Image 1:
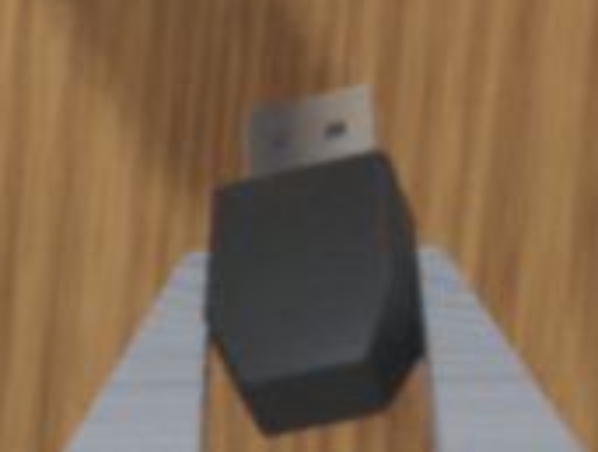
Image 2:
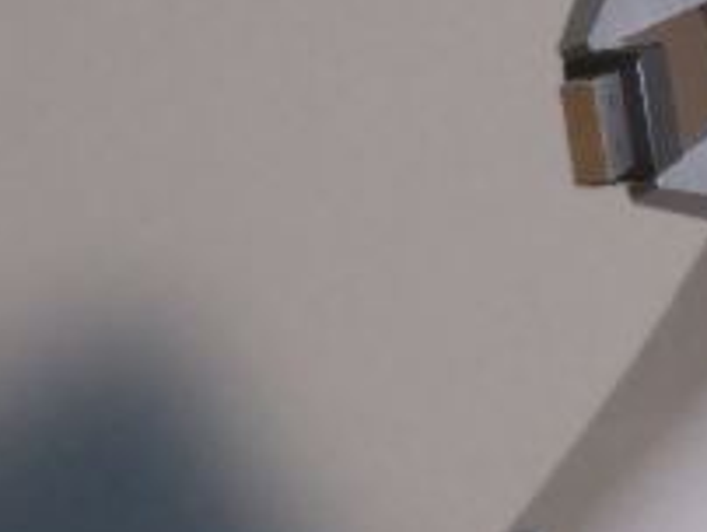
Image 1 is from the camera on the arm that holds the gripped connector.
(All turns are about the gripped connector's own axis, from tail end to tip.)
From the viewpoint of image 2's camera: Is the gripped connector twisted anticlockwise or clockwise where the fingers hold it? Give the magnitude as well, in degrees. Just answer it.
17.1° clockwise
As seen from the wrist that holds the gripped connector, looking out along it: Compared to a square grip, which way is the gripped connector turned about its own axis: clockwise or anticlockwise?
anticlockwise
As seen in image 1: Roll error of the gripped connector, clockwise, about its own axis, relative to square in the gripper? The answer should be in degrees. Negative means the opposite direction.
-17.1
